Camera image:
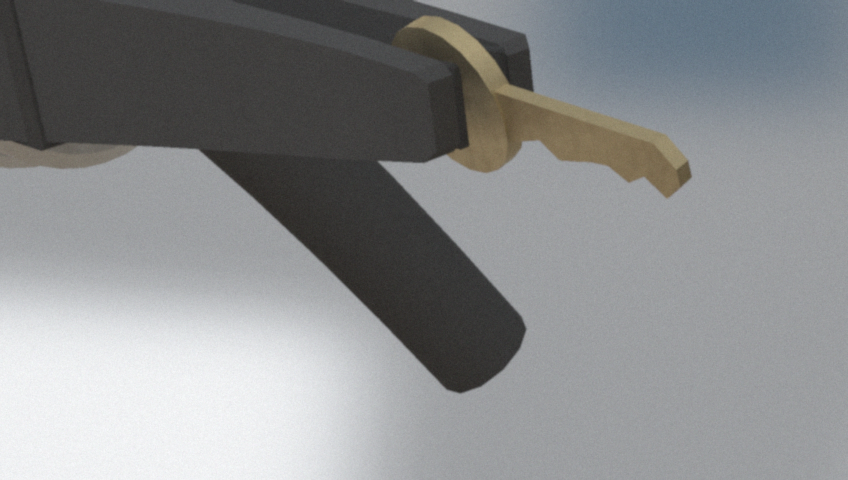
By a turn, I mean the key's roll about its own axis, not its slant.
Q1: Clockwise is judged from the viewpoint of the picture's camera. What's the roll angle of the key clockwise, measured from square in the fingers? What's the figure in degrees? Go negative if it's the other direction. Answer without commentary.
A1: -16.5

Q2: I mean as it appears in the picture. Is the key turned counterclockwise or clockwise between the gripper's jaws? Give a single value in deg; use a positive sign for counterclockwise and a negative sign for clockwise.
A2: 16.5
